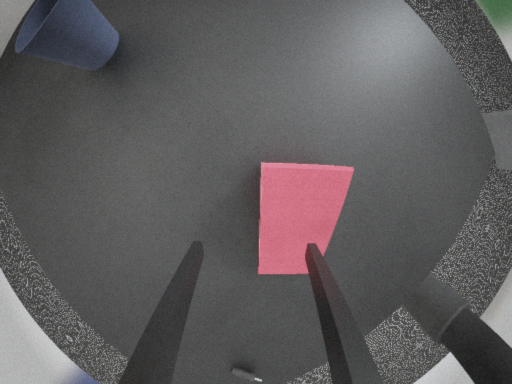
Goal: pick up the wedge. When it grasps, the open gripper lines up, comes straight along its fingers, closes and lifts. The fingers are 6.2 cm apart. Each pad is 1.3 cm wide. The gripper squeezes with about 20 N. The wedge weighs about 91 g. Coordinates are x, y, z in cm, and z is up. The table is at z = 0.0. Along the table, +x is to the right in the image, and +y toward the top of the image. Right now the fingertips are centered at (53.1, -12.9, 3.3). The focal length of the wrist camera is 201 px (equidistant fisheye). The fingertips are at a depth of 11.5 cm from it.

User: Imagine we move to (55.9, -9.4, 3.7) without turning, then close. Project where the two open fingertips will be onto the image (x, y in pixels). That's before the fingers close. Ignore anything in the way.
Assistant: (249, 191) and (357, 193)

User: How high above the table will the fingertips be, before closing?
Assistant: 3.7 cm

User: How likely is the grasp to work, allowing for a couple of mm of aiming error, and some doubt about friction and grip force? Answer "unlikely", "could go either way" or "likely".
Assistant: likely

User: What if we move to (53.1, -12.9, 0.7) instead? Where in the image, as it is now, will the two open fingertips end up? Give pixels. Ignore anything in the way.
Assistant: (211, 233) and (297, 234)

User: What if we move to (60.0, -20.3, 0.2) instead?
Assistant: (298, 306) and (359, 299)

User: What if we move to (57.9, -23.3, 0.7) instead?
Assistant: (273, 333) and (335, 327)
